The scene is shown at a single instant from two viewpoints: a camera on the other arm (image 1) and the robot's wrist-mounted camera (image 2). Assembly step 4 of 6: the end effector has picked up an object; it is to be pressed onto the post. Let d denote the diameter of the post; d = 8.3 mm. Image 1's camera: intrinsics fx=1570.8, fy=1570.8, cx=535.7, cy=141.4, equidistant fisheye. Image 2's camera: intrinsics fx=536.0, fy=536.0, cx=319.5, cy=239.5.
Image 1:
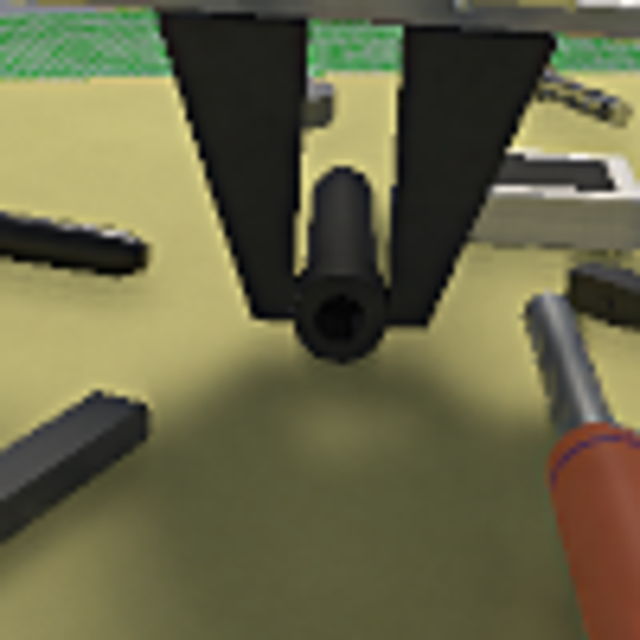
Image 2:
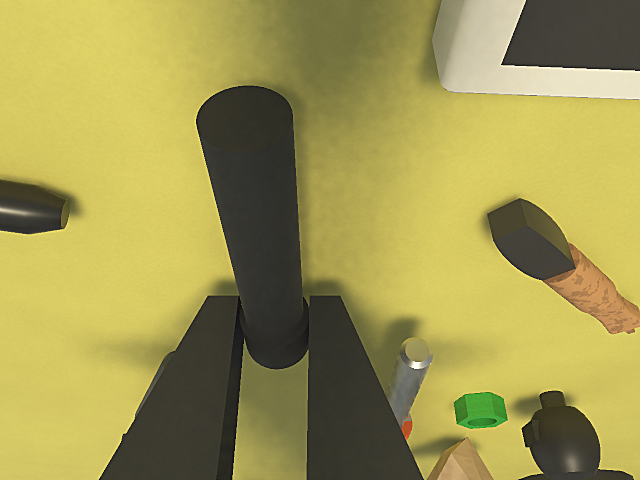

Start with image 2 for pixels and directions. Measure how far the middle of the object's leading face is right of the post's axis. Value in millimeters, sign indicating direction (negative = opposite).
-35
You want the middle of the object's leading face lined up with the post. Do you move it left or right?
Right
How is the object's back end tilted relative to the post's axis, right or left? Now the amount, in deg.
0.0 degrees
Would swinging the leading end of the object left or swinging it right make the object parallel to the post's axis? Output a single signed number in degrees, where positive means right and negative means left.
0.0
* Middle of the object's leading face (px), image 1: (340, 319)
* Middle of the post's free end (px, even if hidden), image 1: (546, 312)
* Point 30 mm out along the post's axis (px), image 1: (527, 256)
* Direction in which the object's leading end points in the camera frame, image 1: [0.11, 0.25, -0.96]
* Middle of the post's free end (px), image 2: (417, 350)
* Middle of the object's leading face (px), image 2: (278, 339)
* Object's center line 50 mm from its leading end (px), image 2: (260, 218)
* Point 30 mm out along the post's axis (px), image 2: (439, 290)
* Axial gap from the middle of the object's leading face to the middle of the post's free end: 0 mm
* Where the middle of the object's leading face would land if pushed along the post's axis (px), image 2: (278, 339)
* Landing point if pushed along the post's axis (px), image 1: (340, 320)
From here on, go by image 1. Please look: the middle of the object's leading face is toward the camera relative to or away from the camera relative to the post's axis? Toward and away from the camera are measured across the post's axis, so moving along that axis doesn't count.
Toward
